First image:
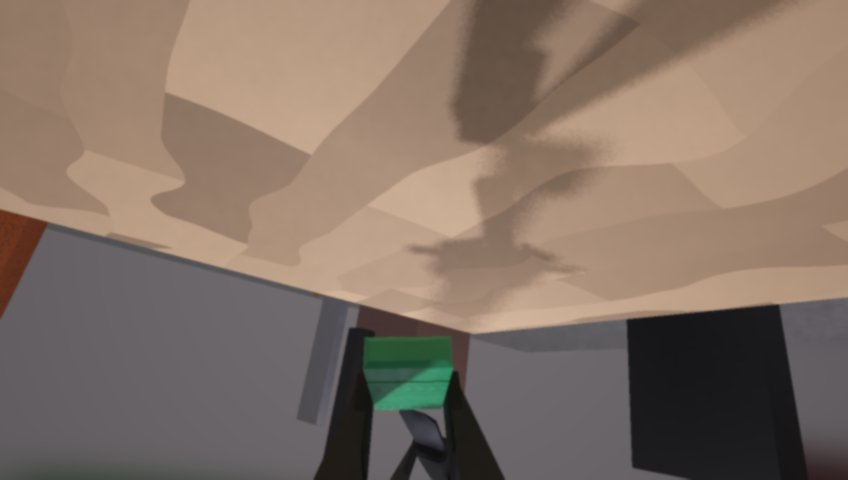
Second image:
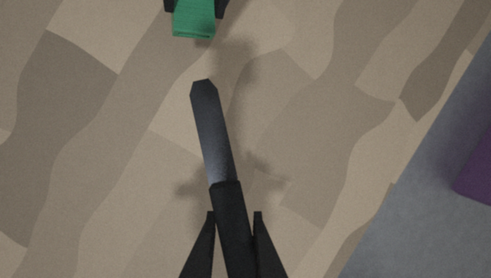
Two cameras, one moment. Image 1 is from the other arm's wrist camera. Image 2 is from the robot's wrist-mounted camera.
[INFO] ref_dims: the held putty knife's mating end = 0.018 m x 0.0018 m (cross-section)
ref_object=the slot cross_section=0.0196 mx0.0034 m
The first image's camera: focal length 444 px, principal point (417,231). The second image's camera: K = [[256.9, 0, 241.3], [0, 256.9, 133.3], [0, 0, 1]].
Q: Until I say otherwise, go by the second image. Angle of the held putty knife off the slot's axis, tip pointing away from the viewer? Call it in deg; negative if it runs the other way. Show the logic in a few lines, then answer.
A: If it were straight, the held putty knife would be seen about 76° from end-on
It's seen about 74° from end-on
Its back end leans 76 - 74 = 2° toward the viewer, so its tip points away from the viewer
=> 2

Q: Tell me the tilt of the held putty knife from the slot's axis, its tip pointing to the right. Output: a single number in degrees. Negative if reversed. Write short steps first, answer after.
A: Tip at (200,79)
50 mm back along its center line: (218,158)
If it were straight, that would be at (204,160)
The difference has a component of 13.4 px to the right
At about 1.63 px/mm, that's 13.4 / 1.63 = 8.2 mm
Its back end leans asin(8.2 / 50) = 9° that way, so its tip points to the left
=> -9

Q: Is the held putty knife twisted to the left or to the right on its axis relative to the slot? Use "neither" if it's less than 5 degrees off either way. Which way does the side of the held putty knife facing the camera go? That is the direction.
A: Left

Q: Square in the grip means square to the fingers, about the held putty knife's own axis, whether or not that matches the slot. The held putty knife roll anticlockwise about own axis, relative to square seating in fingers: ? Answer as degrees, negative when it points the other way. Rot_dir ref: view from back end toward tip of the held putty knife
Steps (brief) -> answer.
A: Across its tip, its midline runs from (193,81) to (208,78)
Square in the fingers, that would run from (193,81) to (208,78)
So it's rolled about 0°
=> 0

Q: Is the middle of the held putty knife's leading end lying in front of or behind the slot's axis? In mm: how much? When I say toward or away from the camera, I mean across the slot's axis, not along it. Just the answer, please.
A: 0.9 mm behind

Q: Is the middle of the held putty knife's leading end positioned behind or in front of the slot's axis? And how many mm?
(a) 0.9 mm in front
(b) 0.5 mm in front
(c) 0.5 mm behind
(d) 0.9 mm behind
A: d
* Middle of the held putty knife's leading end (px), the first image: (415,411)
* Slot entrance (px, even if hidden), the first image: (408,397)
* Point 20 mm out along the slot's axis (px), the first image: (408,408)
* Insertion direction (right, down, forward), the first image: [0.02, -0.55, -0.84]
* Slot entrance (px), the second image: (193,35)
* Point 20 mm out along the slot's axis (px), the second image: (195,67)
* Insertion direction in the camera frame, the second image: [-0.06, -1.00, 0.03]
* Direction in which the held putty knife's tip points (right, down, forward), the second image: [-0.23, -0.97, 0.05]
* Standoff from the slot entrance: 27.7 mm
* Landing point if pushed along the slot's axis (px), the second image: (198,36)
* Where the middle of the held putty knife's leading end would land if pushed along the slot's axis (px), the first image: (415,396)

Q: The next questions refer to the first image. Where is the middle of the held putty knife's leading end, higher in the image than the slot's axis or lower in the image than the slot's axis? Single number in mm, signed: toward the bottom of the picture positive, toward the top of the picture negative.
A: -0.4
